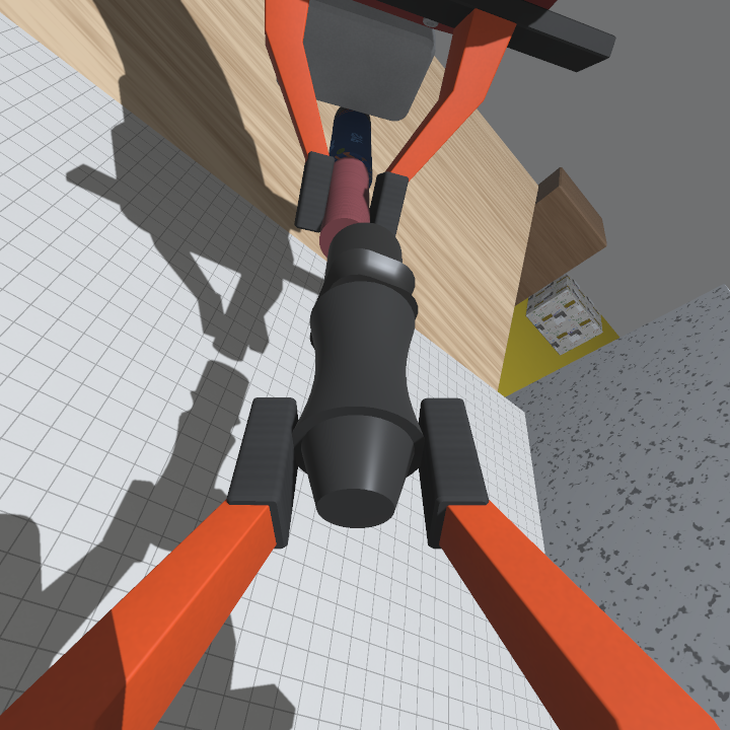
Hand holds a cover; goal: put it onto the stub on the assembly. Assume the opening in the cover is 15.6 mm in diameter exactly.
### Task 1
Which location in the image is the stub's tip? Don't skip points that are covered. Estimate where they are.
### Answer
[344, 242]
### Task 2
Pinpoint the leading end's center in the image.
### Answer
[365, 256]
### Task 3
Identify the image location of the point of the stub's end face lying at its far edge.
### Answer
[344, 265]
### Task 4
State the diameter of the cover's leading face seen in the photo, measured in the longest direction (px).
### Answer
73 px
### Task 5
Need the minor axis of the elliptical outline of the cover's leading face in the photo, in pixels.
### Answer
64 px
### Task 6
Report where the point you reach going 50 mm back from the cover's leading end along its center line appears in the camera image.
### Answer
[359, 400]
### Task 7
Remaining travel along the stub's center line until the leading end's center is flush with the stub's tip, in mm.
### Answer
11.3 mm
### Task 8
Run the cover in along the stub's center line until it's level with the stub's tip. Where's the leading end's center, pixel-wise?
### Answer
[364, 235]
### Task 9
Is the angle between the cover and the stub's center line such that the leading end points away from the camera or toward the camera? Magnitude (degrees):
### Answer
toward, 2°
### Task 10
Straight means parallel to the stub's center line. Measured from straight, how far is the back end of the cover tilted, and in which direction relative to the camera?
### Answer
2°, away from the camera
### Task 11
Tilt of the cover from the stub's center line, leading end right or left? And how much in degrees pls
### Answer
right, 1°
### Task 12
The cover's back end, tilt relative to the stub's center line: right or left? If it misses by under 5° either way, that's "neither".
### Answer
neither
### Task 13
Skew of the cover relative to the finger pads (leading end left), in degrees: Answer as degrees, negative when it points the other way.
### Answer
-1
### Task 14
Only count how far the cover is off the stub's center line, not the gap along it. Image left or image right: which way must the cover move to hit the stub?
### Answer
Image left
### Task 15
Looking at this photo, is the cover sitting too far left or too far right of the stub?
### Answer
It's sitting too far right.
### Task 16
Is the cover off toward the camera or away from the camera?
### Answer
toward the camera
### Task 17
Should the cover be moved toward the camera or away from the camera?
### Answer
away from the camera
